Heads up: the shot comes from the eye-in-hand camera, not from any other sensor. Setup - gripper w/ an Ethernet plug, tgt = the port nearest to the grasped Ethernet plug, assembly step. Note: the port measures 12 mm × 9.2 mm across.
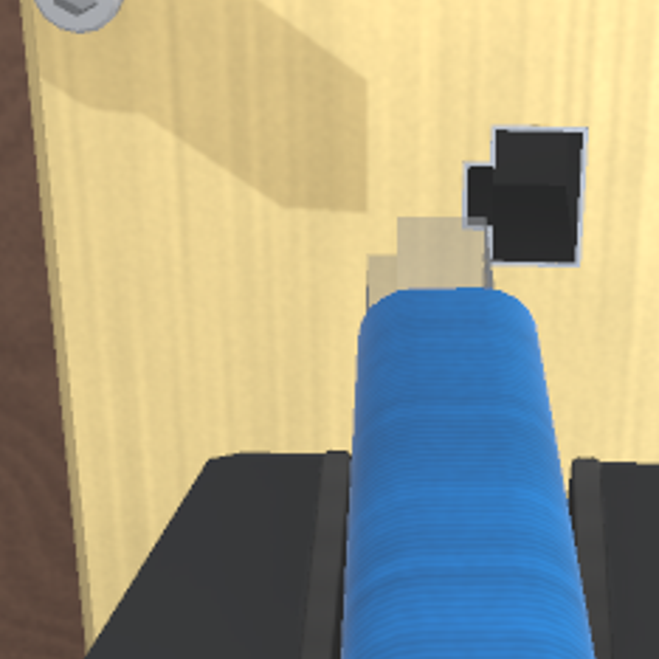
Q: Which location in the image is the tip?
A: (440, 282)

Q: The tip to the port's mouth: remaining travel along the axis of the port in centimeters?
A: 0.96 cm

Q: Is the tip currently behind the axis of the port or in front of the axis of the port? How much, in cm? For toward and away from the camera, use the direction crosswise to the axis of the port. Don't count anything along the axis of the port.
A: behind, 0.24 cm

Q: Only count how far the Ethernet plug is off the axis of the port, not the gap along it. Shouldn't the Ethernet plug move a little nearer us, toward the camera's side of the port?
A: Yes

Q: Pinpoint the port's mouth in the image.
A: (536, 197)

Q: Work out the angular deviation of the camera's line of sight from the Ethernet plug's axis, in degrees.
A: 30 degrees

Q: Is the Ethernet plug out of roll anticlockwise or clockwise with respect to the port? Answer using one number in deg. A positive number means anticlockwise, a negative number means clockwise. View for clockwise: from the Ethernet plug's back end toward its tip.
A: 0

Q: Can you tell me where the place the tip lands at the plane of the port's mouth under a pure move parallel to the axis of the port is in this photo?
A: (443, 224)

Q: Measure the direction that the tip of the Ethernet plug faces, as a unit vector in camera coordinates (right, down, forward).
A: [-0.04, -0.36, 0.93]
